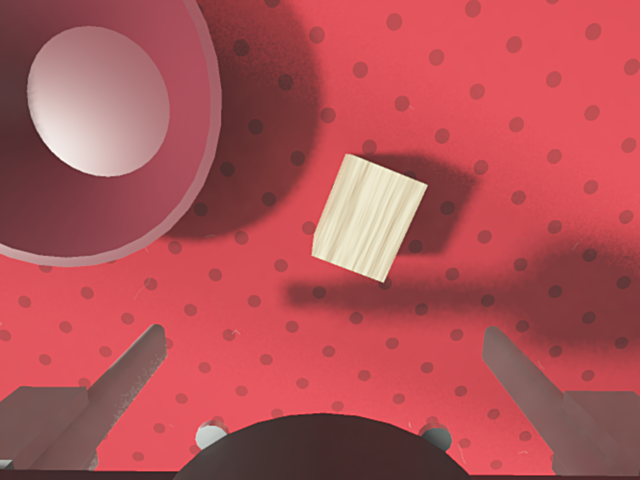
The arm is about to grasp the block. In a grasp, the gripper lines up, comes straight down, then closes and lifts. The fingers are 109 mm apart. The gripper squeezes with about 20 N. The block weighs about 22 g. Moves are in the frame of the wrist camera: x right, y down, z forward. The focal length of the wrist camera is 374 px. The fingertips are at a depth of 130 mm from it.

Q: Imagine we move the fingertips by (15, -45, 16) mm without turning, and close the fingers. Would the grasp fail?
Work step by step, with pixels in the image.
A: Open fingertips: (223, 213) and (502, 214)
Their height above the table: 18 mm
Way in: clear.
The fingers overlap it by 17 mm from their tips.
Width at the pads: 32 mm
Once gripped, the pads press on it about 10° from head-on.
Weight: about 22 g
Center of mass: (363, 213), 0 mm horizontally from the middle of where it's gripped
The pads can hold that.
Answer: No
